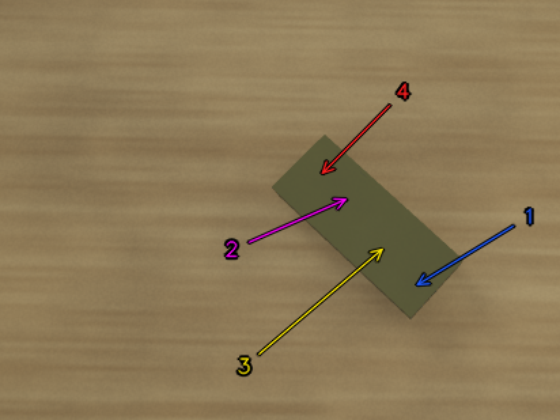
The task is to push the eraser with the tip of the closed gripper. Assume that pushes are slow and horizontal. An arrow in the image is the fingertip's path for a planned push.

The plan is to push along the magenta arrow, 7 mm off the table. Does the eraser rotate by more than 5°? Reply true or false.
true
